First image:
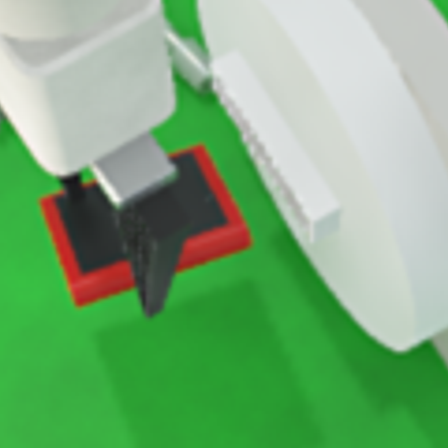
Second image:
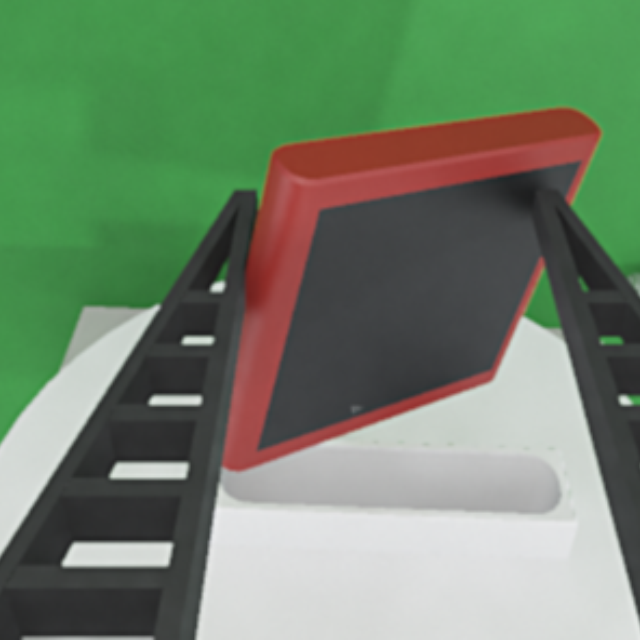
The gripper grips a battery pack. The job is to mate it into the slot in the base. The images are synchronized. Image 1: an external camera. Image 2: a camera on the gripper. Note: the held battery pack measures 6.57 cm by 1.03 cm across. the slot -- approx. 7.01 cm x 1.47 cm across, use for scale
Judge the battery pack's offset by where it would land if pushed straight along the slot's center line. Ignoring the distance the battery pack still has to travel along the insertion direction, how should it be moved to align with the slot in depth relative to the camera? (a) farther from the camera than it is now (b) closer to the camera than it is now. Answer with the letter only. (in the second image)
b

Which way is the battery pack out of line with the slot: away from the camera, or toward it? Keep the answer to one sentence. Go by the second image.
It is out of line away from the camera.

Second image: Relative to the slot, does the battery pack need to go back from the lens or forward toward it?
Forward toward the lens, 2.1 mm.

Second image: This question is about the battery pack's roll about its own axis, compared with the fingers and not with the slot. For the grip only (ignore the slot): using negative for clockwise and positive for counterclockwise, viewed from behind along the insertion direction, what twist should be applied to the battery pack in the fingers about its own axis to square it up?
-32°

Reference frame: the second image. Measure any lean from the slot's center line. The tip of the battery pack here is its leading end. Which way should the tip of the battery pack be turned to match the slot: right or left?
Right

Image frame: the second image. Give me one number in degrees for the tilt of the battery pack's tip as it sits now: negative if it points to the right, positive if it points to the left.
+9°

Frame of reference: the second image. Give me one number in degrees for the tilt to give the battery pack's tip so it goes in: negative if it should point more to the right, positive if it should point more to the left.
-9°

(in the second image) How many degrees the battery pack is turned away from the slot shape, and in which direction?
32° counterclockwise

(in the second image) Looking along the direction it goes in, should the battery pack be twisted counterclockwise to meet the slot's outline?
No.

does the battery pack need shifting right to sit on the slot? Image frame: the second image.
yes

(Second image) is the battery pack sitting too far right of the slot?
no
